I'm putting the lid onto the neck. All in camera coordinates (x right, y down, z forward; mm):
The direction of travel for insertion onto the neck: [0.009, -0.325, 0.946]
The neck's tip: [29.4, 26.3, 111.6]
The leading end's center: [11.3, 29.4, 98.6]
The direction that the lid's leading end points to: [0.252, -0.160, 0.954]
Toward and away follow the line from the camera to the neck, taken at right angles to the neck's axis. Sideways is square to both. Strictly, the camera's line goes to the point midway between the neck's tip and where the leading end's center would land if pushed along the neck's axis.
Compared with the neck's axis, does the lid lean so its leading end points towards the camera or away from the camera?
away
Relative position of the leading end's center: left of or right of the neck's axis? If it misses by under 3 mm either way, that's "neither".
left
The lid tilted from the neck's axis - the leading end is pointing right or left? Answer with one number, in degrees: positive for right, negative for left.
11
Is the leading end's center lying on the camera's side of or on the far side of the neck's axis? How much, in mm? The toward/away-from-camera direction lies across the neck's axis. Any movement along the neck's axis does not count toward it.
6.7 mm to the camera's side
